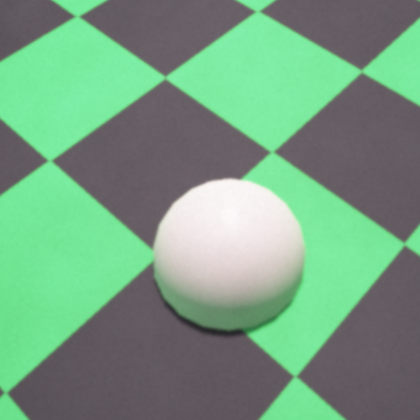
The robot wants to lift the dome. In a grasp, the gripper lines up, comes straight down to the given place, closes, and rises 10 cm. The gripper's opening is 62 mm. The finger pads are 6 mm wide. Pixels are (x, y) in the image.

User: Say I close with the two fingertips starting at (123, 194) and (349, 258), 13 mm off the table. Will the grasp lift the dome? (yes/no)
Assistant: no
